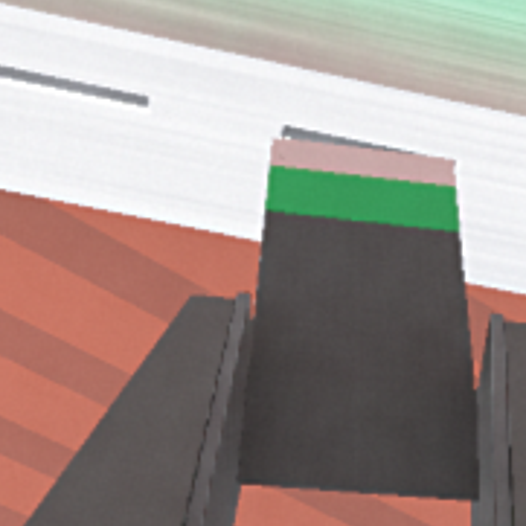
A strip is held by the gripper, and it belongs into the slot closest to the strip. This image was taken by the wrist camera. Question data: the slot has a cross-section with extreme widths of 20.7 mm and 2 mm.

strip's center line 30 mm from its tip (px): [363, 407]
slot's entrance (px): [369, 150]
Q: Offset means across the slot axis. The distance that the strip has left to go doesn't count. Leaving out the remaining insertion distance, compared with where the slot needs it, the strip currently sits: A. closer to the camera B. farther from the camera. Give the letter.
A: A
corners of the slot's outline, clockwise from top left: [283, 126], [457, 162], [453, 174], [280, 138]
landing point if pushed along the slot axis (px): [367, 110]
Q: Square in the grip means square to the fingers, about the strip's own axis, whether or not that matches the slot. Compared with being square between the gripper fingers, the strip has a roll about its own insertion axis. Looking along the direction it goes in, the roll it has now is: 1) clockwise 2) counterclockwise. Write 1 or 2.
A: 1
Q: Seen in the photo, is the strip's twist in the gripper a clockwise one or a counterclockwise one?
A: It's a clockwise twist.
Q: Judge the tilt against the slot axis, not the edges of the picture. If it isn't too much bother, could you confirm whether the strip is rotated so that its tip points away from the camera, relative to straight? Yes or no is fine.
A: No
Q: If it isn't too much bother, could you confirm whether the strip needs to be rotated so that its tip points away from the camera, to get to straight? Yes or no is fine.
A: Yes
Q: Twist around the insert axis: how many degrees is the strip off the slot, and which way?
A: 2°, counterclockwise
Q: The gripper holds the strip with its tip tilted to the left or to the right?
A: The tip is tilted to the left.
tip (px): [363, 151]
